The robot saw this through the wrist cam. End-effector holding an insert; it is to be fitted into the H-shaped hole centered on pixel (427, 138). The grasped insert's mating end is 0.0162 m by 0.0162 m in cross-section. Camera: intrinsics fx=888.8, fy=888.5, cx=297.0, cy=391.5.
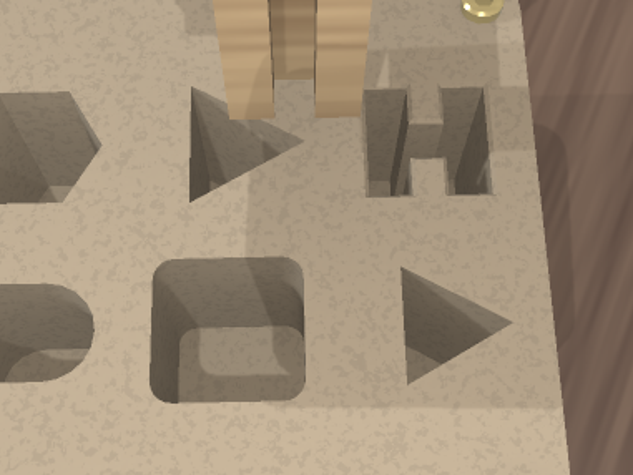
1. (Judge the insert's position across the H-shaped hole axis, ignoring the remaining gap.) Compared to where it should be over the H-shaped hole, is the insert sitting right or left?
left
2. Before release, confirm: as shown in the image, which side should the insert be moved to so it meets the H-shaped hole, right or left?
Right
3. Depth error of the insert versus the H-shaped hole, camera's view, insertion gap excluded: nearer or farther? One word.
farther
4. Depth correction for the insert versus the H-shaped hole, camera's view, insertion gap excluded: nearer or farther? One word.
nearer
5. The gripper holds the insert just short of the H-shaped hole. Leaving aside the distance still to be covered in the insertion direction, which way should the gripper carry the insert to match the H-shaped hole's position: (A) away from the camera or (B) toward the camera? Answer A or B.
B
